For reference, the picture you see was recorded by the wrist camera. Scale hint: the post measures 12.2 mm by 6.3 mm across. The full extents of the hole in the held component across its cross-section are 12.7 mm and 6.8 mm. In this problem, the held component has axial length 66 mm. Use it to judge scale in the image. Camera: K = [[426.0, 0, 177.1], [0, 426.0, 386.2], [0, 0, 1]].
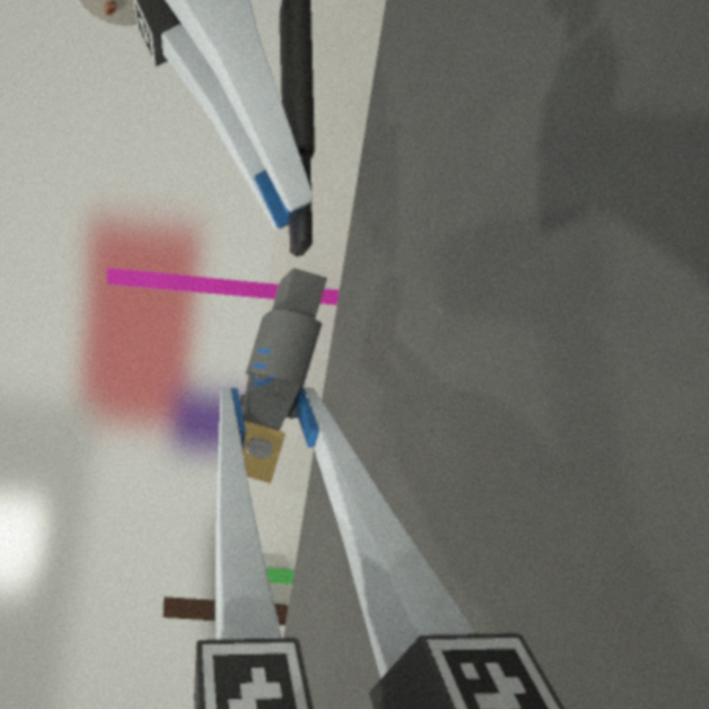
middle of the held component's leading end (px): (302, 279)
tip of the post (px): (301, 252)
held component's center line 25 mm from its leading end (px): (280, 352)
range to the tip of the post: 15.3 cm
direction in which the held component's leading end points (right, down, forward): [0.28, -0.96, -0.01]
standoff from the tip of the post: 9.3 mm
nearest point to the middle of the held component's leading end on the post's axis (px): (301, 280)
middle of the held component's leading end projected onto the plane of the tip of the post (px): (301, 250)
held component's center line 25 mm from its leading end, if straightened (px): (304, 355)
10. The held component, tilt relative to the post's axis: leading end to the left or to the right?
right
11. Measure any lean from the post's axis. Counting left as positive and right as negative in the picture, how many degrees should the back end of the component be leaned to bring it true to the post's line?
-17°
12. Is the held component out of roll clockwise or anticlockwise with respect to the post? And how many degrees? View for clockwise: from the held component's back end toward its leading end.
4° clockwise
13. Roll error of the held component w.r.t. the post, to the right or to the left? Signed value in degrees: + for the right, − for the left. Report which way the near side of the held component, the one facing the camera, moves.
+4
